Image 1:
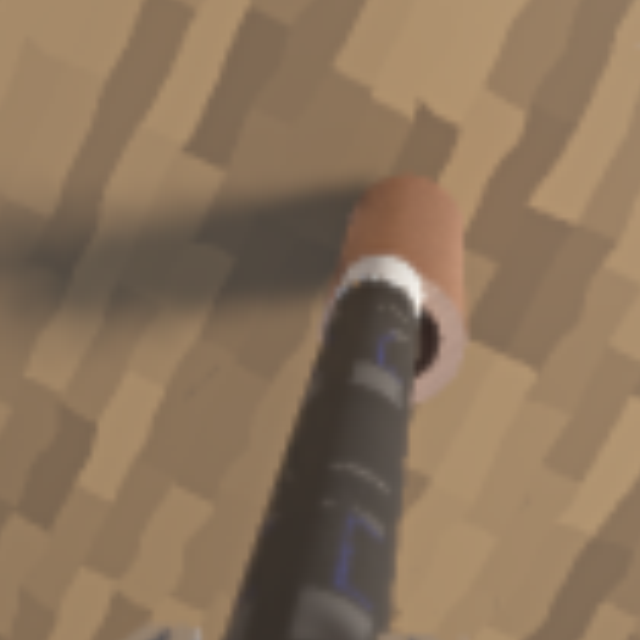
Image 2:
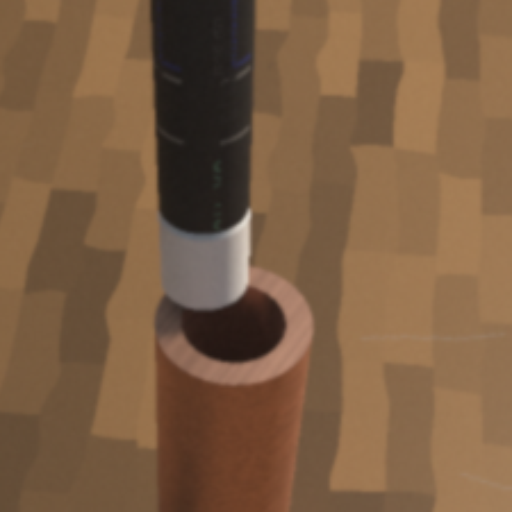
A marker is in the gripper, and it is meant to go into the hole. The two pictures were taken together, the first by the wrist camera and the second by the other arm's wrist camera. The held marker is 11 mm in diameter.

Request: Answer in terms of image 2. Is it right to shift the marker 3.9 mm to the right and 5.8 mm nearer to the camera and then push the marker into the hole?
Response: Not yet. Tilt the marker's rear end 4° nearer to the camera, pivoting on its leading end. Then make that move, and guide it straight in.
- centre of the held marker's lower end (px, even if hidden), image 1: (381, 293)
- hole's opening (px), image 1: (391, 340)
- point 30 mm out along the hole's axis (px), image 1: (379, 430)
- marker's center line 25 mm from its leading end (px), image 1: (369, 346)
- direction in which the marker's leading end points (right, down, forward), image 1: [0.01, -0.05, 1.00]
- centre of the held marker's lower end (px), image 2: (204, 284)
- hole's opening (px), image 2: (233, 322)
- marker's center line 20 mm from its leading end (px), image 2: (203, 158)
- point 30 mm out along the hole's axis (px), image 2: (244, 137)
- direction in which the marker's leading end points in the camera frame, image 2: [0.02, 0.62, 0.78]
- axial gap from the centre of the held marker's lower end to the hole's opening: 0.5 mm
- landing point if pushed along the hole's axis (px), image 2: (204, 287)
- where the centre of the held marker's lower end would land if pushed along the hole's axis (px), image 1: (381, 292)
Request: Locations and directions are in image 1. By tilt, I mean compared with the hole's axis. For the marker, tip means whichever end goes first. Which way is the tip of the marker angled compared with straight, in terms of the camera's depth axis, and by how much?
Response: Away from the camera, 4°
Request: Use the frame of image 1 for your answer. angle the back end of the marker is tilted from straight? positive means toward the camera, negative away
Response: +4°
